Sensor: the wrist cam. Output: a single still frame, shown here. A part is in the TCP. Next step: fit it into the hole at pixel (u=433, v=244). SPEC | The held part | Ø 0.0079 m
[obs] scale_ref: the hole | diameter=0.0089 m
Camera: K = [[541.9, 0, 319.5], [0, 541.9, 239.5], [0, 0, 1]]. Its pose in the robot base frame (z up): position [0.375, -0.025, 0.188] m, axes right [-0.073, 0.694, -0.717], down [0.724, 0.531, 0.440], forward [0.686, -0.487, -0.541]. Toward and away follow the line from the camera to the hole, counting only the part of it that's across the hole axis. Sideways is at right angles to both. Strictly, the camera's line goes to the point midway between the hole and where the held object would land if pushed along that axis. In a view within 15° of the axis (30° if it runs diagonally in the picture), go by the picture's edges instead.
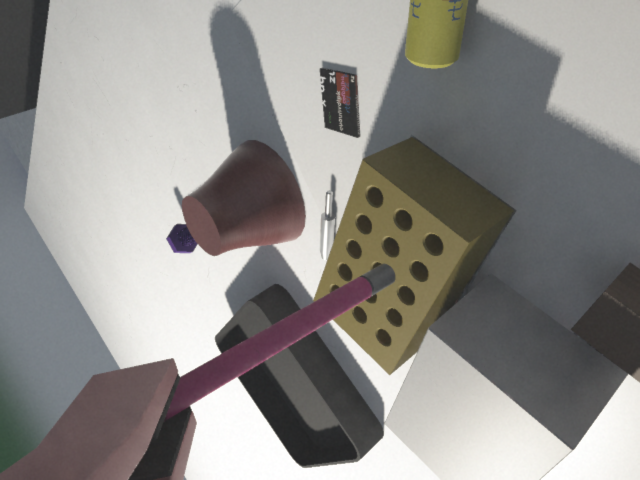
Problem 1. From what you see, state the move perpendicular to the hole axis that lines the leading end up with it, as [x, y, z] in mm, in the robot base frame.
[6.2, -2.9, 0.6]
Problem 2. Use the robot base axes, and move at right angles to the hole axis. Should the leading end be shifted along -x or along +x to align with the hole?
+x
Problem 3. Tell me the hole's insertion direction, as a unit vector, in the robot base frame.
[0.09, -0.01, -1.00]
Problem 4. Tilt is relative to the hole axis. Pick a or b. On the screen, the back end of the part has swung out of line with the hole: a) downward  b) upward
b
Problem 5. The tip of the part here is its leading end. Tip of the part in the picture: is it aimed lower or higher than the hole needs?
lower
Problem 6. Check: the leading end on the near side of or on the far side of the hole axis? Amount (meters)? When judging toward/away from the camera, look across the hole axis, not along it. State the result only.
Near side, 0.0069 m
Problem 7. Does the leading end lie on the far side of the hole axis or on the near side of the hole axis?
Near side
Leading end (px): (388, 272)
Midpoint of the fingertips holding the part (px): (145, 400)
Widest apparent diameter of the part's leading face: 17 px
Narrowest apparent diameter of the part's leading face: 11 px
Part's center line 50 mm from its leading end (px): (282, 334)
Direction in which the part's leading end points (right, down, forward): [0.72, -0.33, 0.61]
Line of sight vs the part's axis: 47 degrees
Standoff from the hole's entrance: 0.0348 m
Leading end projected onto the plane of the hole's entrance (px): (443, 236)
